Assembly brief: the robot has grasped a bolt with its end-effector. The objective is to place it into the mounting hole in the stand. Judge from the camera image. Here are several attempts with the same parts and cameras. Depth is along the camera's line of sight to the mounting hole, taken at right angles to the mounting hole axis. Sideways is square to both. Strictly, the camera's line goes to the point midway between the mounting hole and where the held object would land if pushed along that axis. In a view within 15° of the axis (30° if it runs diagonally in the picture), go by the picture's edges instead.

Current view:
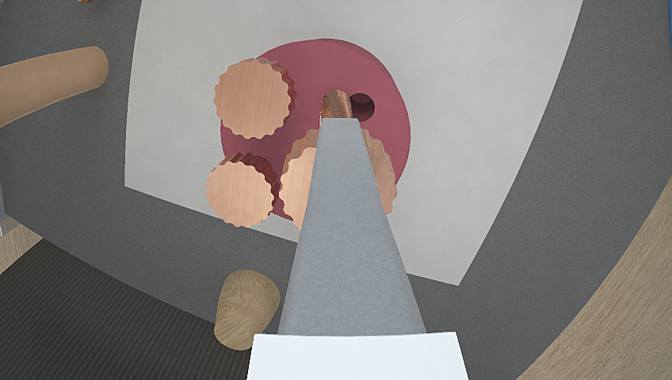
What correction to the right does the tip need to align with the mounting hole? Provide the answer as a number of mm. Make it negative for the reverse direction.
16.5

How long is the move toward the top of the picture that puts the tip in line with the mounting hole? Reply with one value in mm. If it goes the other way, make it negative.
-3.6

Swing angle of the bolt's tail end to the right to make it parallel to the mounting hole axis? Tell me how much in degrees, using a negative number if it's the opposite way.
-6

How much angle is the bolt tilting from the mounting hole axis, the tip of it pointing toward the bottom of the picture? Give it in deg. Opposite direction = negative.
-7

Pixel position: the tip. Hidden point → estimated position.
[335, 102]

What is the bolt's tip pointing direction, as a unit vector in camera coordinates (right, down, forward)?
[-0.01, -0.53, 0.85]

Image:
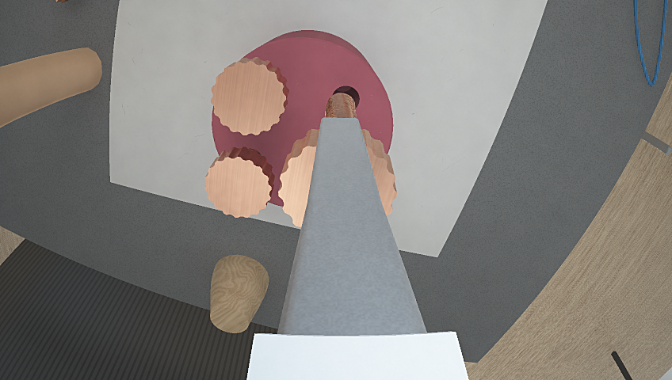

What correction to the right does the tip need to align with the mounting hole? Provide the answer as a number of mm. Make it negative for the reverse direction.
4.0

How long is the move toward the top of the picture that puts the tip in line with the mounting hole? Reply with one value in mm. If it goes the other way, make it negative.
-0.1

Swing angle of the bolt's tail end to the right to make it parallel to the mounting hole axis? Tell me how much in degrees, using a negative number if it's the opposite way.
2

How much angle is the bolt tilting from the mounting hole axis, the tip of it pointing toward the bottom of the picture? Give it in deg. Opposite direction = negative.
-2

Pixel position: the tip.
[340, 105]

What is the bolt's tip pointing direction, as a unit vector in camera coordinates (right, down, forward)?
[0.02, -0.51, 0.86]

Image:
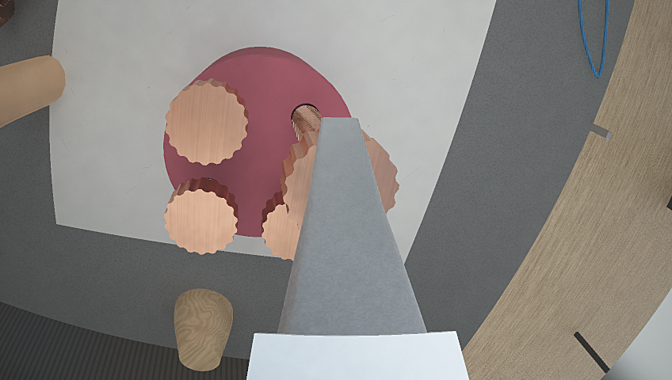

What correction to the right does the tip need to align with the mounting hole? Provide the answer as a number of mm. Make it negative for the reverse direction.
0.2

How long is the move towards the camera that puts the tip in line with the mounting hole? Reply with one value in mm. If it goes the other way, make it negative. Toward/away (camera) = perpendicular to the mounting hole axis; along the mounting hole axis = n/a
0.1

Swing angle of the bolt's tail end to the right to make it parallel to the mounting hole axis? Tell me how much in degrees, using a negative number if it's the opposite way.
0

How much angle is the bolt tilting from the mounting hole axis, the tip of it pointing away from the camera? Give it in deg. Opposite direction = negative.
0

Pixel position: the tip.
[305, 118]

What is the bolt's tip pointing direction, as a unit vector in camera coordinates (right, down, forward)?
[-0.20, -0.43, 0.88]

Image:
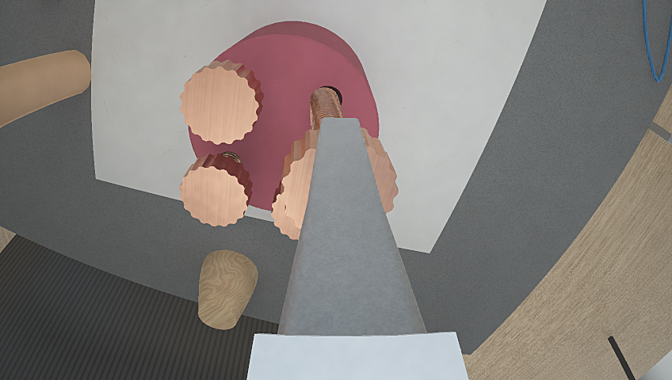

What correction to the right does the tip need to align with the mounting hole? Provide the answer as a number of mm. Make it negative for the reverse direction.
2.3

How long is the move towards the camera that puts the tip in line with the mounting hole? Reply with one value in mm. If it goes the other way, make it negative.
0.0

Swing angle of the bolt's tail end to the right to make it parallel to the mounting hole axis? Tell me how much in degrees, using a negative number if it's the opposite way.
-4

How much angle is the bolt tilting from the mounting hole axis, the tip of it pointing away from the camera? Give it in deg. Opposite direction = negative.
0

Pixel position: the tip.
[324, 100]

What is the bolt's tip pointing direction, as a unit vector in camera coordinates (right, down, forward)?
[-0.08, -0.54, 0.84]

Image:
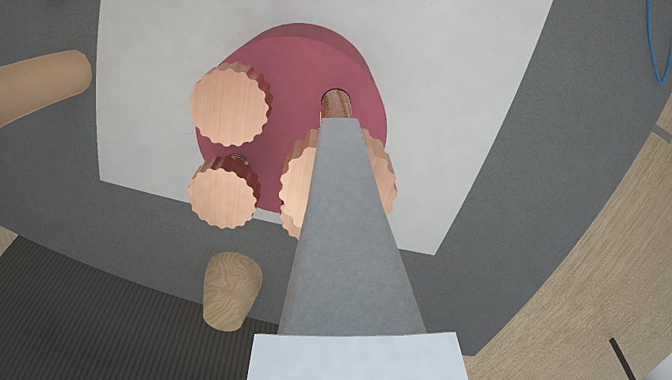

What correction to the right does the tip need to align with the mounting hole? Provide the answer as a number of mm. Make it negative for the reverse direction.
0.0

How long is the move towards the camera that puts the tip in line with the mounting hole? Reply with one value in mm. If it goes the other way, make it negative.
0.0

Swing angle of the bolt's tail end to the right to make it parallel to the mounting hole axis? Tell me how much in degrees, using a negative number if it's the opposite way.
0

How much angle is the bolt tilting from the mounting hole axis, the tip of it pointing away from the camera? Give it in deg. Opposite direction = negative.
0

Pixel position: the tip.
[335, 102]

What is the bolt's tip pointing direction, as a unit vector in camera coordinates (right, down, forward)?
[-0.01, -0.53, 0.85]

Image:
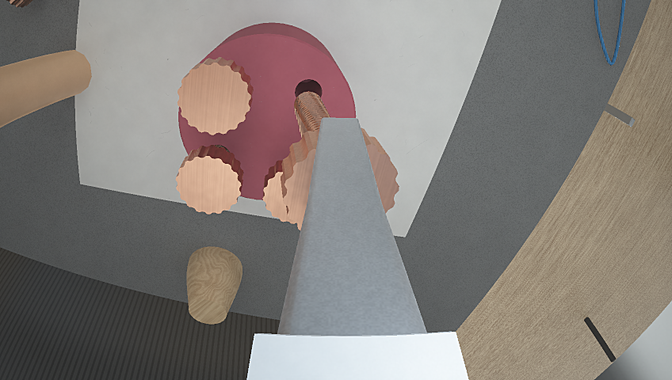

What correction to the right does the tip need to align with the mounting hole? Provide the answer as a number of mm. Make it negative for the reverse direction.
2.0

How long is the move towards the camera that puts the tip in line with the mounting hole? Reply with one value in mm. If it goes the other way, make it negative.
0.4

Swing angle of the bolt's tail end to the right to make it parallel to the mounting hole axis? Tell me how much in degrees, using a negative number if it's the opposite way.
-4

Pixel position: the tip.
[307, 104]

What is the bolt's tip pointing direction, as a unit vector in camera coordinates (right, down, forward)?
[-0.19, -0.52, 0.84]

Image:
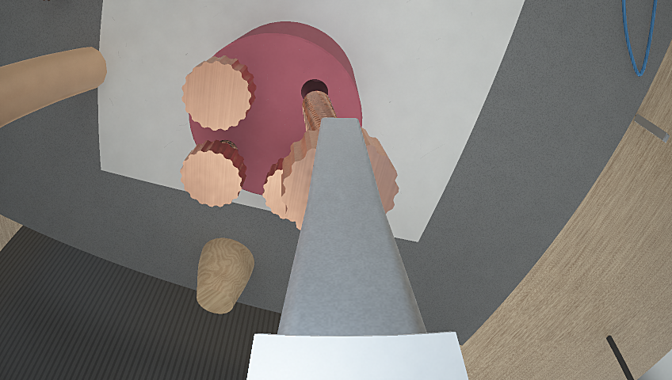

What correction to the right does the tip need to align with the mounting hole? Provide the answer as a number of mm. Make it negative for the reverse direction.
-2.4

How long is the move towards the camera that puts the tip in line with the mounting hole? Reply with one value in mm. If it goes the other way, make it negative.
-0.5

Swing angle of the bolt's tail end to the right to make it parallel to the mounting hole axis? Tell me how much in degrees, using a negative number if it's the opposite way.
-7

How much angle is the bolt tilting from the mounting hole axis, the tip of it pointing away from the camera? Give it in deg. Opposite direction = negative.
1

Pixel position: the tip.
[316, 103]

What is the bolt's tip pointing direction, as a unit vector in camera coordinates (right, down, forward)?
[-0.13, -0.52, 0.84]

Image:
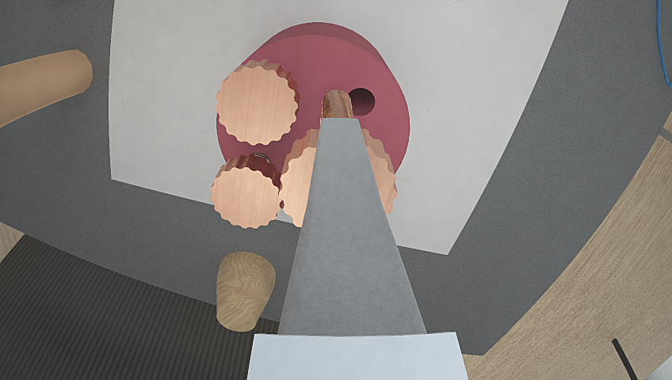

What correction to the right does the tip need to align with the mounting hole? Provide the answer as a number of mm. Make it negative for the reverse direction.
16.1

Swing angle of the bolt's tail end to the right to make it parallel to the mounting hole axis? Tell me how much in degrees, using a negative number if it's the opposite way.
0

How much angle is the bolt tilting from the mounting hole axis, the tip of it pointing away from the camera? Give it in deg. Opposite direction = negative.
0

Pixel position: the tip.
[336, 102]

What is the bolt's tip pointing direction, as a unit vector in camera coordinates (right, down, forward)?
[0.00, -0.53, 0.85]
